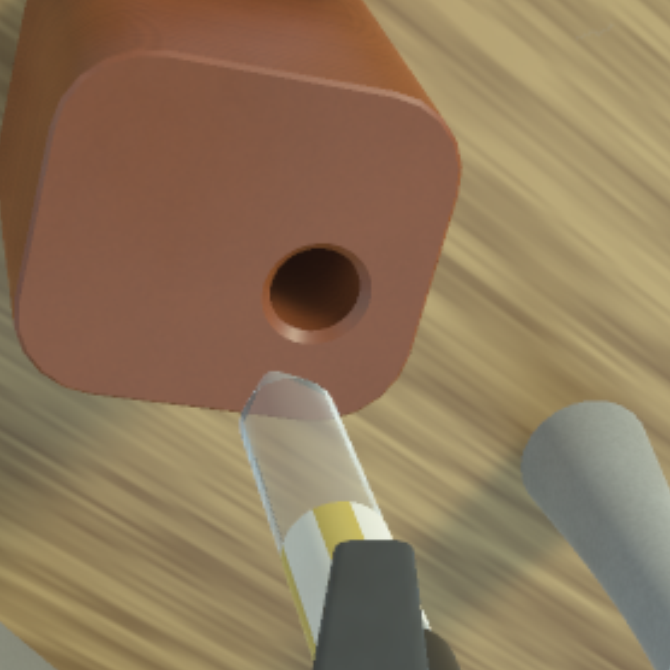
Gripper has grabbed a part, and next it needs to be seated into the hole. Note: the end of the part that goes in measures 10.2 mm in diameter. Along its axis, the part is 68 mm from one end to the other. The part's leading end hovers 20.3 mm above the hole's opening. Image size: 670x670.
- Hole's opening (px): (316, 294)
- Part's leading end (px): (273, 381)
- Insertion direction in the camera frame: [-0.21, -0.46, 0.86]
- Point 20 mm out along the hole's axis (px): (352, 376)
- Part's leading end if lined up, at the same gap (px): (353, 377)
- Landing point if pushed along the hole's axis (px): (243, 296)
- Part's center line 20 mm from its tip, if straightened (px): (308, 480)

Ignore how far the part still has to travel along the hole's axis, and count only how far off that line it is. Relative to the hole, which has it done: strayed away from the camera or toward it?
toward

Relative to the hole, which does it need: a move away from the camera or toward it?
away

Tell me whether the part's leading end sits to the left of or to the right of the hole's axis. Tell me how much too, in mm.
8 mm left

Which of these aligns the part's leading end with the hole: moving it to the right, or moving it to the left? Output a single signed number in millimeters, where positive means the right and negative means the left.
8
